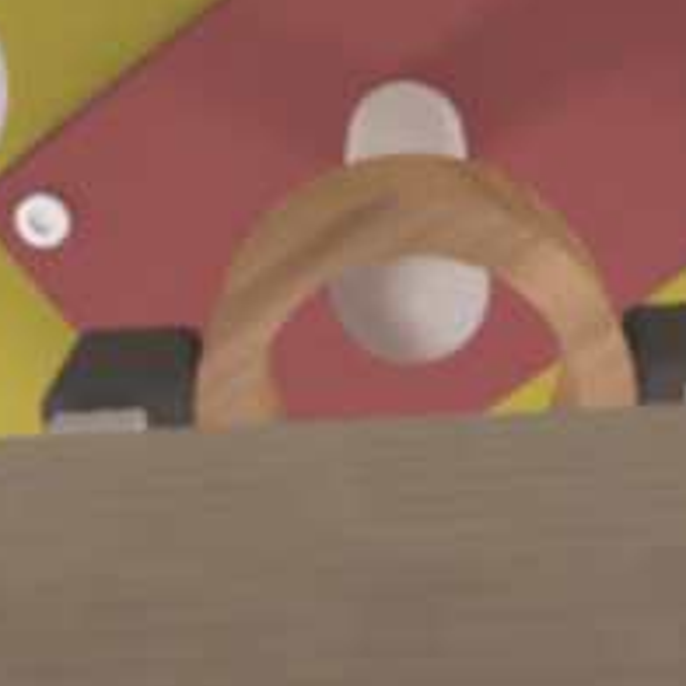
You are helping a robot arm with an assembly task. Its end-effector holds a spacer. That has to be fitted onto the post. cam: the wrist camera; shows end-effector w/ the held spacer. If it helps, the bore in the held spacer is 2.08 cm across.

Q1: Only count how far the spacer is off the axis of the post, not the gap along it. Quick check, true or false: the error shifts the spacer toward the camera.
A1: False
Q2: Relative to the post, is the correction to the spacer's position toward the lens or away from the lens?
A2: Toward the lens
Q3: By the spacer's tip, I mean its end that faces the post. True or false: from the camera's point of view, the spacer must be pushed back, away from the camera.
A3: False
